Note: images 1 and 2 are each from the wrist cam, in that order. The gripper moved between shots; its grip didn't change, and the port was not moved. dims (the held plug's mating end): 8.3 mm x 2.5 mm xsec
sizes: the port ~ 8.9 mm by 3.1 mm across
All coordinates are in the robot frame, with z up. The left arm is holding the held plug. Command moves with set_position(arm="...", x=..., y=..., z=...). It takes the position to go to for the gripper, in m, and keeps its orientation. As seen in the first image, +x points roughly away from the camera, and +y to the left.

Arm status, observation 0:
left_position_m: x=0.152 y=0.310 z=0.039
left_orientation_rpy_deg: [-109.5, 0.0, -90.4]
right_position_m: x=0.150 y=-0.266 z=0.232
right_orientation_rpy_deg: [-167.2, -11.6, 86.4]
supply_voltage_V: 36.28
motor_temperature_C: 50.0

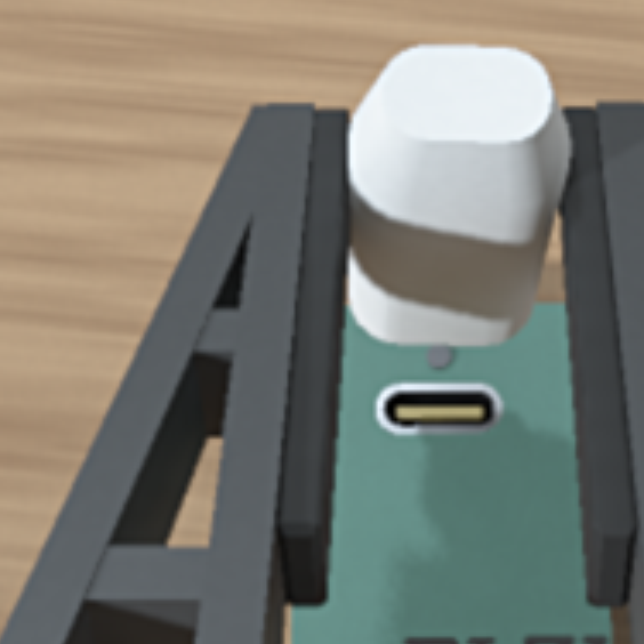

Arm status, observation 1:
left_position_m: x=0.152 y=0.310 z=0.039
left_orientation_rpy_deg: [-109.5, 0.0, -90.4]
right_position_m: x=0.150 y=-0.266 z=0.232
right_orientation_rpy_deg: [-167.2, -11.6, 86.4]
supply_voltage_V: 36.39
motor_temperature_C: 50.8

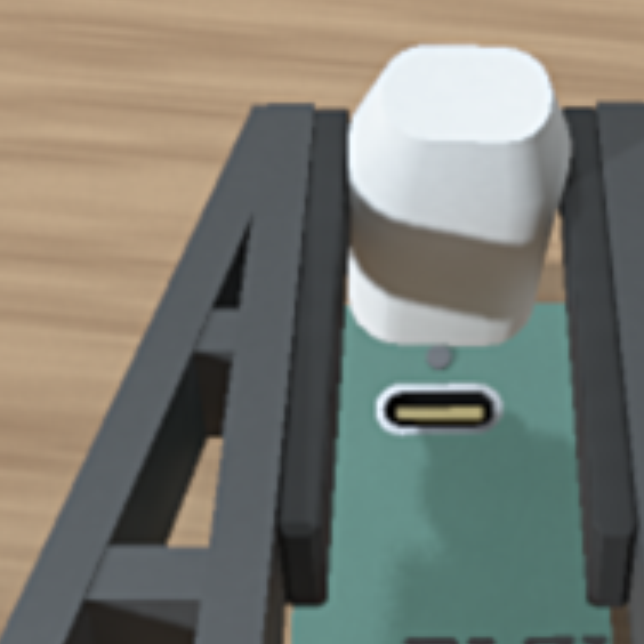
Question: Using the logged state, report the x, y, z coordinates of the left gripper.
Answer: x=0.152 y=0.310 z=0.039
